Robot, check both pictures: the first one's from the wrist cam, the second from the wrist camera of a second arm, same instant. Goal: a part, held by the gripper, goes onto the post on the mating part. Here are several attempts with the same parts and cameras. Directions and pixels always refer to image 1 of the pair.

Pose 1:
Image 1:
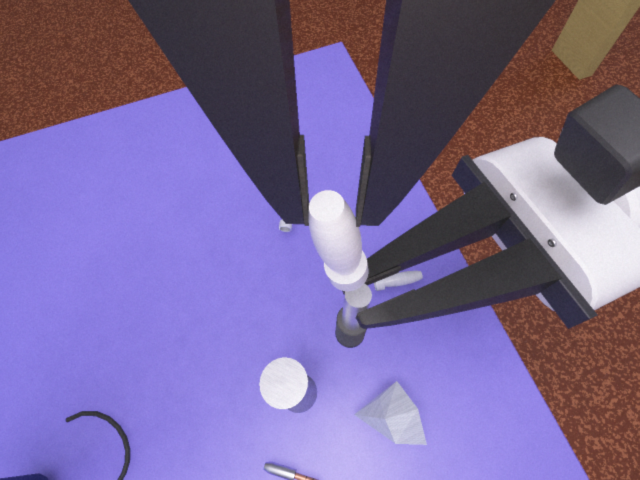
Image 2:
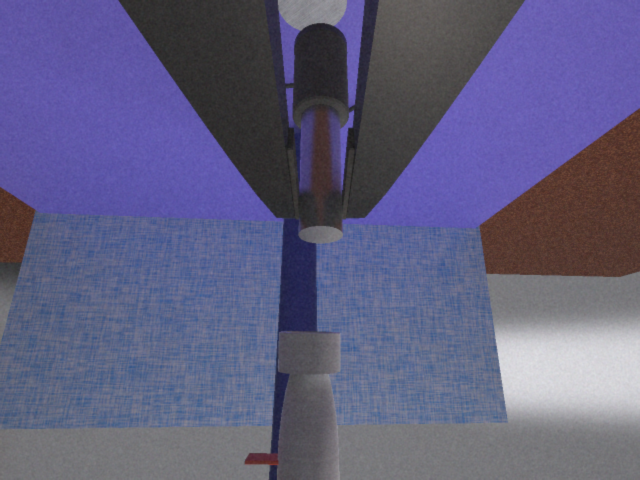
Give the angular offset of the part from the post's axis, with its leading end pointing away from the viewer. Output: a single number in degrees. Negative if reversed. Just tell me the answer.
5.4

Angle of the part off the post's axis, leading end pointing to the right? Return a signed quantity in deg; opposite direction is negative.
8.0

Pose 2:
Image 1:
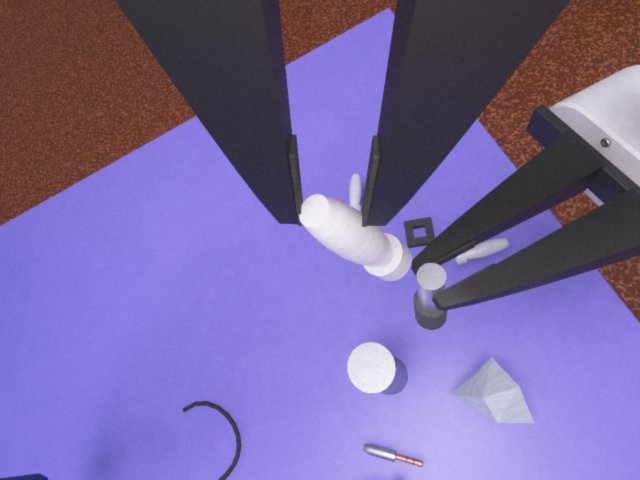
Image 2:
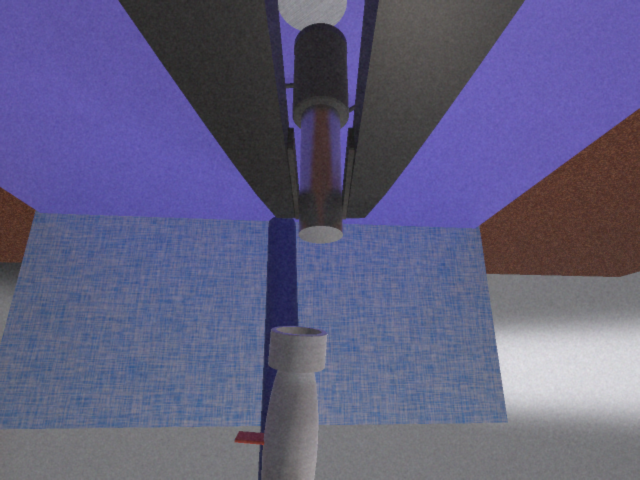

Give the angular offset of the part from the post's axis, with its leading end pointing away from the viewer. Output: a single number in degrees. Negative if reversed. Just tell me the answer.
3.9

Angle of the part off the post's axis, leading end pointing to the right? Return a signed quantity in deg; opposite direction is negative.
17.7

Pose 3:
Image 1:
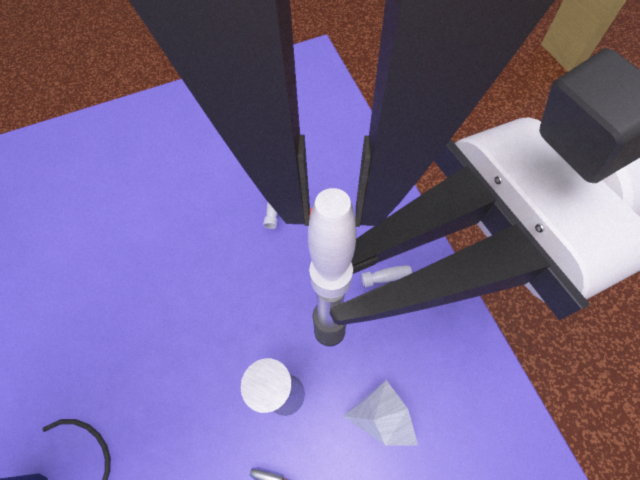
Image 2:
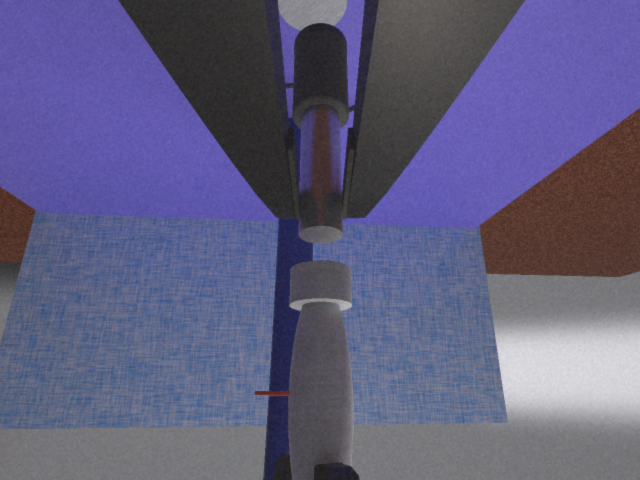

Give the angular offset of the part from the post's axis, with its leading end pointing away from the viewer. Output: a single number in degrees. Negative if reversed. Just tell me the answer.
0.0

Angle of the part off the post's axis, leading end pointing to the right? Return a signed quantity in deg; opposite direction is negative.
0.0

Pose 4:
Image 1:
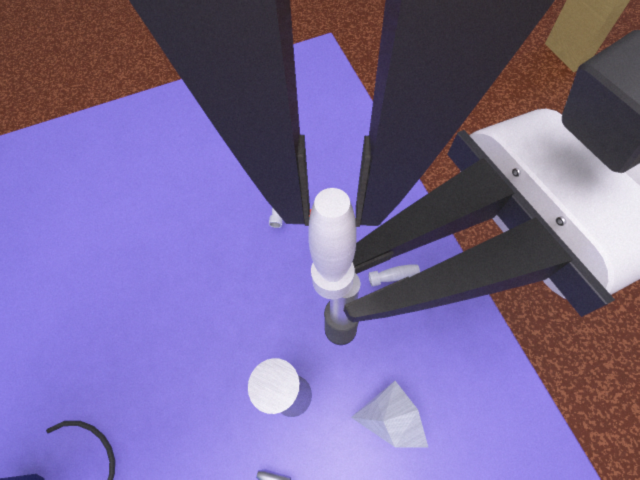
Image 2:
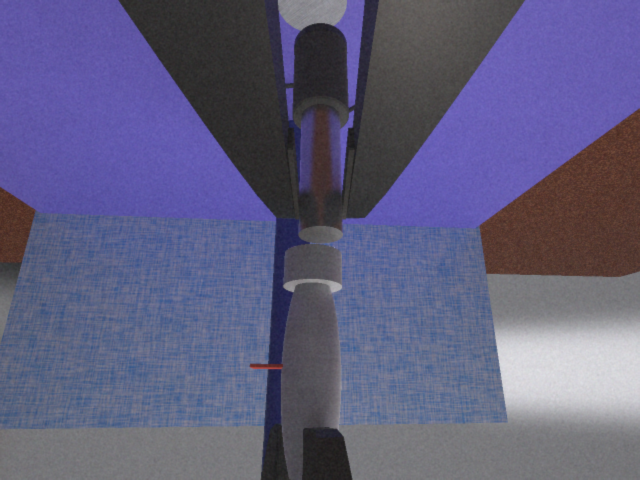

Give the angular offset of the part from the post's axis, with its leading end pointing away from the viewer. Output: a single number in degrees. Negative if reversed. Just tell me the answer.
-0.3

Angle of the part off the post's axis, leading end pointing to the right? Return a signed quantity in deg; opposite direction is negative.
0.6

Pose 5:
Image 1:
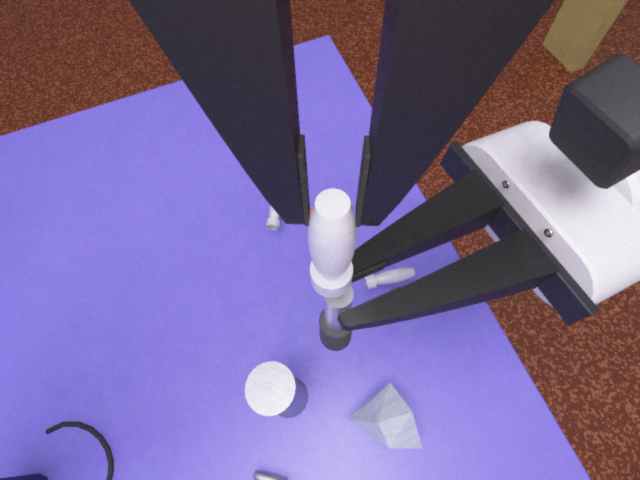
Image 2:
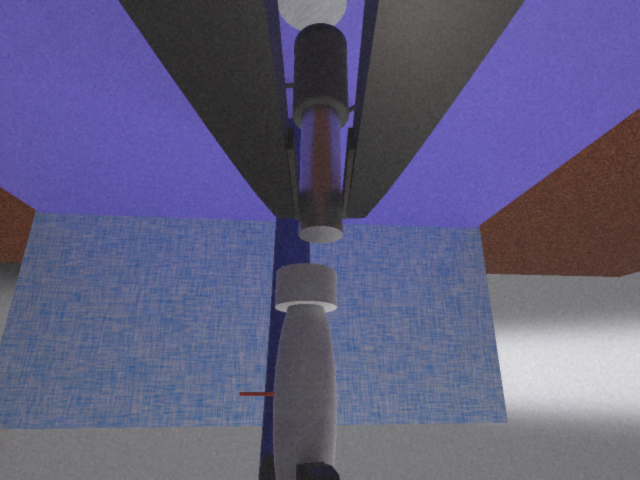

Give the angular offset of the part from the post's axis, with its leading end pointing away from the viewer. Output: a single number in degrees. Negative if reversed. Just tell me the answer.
0.3

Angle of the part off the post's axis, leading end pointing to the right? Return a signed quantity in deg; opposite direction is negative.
0.1
